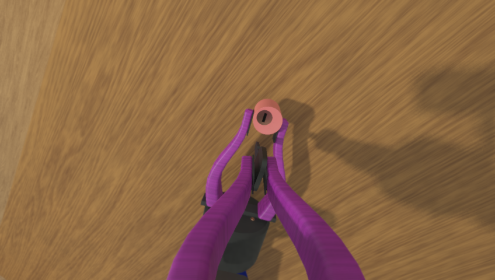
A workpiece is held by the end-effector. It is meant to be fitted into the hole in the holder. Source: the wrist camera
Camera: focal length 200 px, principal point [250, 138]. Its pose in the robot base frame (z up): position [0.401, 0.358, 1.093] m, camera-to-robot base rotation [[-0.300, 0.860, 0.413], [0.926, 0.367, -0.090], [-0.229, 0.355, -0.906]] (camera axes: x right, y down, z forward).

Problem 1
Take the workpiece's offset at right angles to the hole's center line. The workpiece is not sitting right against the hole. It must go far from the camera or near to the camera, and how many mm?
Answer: Near to the camera, by 20.1 mm.
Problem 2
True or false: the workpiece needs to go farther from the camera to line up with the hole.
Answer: False
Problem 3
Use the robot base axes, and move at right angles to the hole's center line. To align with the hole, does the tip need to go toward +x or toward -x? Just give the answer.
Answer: -x
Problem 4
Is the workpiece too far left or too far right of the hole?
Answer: left
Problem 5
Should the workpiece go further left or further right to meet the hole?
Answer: right
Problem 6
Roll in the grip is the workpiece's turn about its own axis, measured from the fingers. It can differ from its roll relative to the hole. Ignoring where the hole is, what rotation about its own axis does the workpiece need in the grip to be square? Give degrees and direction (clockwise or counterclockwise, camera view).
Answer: 15° counterclockwise
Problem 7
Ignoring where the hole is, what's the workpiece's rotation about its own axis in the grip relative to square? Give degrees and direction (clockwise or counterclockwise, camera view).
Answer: 15° clockwise
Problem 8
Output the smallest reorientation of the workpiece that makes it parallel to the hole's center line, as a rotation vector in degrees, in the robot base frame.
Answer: [3, 0, 0]
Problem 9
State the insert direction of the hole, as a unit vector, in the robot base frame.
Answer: [0.00, -0.18, -0.98]
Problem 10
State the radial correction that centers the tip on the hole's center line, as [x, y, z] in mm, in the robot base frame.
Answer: [-21.0, -0.2, 0.0]
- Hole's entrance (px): [264, 117]
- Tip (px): [257, 142]
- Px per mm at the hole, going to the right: 1.1
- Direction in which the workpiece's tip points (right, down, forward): [0.01, -0.43, 0.90]
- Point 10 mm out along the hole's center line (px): [264, 121]
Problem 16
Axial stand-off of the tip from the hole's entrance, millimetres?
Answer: Can't tell exactly at this size: about 0 to 18 mm. A closer look would settle it.
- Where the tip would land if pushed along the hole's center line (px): [257, 137]
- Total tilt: 3°
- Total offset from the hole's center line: 21.0 mm
